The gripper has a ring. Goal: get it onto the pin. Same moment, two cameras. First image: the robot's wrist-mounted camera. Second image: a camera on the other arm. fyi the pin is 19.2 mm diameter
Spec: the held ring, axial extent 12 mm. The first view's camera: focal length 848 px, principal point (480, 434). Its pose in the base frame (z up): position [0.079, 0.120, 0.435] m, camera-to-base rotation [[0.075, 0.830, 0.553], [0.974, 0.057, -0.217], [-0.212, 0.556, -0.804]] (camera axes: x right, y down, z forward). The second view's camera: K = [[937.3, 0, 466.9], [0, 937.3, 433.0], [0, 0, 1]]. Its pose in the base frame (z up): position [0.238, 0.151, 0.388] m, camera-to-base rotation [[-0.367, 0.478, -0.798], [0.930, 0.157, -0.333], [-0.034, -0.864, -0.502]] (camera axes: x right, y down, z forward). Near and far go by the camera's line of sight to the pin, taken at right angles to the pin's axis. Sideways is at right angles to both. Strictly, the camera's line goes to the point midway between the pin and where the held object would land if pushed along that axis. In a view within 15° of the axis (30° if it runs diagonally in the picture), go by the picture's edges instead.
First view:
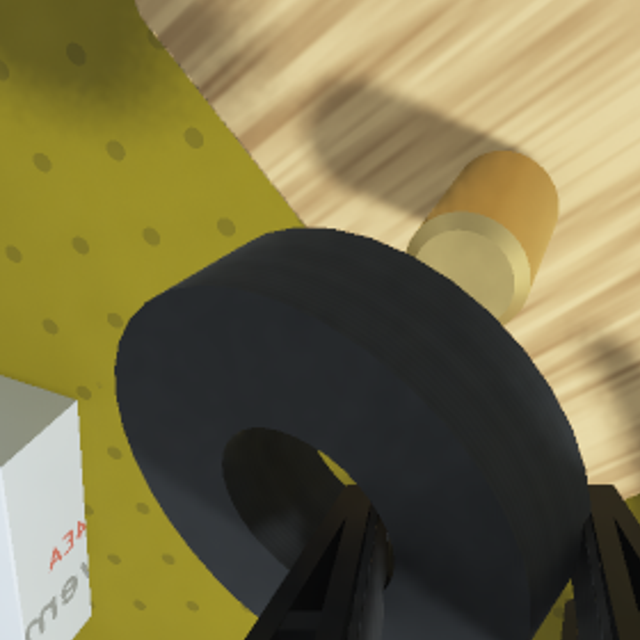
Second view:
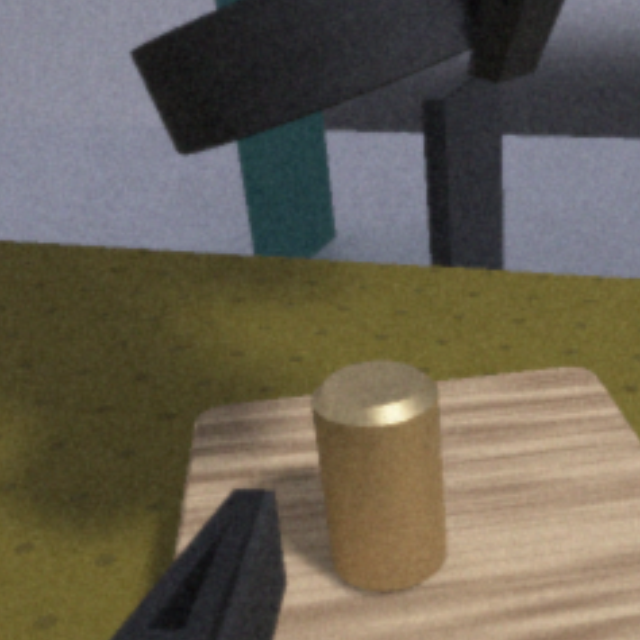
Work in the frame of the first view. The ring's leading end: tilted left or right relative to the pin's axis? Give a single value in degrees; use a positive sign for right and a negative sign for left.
14

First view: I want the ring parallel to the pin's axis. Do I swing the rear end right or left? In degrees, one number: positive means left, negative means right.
-14

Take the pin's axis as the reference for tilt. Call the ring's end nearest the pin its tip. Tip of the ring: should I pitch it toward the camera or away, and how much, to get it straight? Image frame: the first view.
Away, 12°

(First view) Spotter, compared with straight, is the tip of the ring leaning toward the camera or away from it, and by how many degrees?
Toward the camera, 12°
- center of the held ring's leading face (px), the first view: (380, 444)
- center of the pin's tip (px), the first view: (463, 280)
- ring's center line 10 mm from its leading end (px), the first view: (320, 502)
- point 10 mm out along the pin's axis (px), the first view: (446, 310)
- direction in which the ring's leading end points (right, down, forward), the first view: [0.50, -0.55, 0.67]
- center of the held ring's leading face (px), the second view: (355, 83)
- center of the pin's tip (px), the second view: (373, 382)
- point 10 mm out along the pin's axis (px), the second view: (368, 321)
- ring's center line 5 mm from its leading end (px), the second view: (339, 43)
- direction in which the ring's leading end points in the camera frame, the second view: [0.34, 0.85, 0.41]
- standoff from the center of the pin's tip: 42.6 mm
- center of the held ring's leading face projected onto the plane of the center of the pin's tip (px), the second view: (382, 382)
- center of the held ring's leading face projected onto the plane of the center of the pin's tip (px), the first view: (470, 277)

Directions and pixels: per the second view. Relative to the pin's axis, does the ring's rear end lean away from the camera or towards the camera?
away

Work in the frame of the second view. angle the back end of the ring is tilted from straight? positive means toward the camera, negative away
-6°
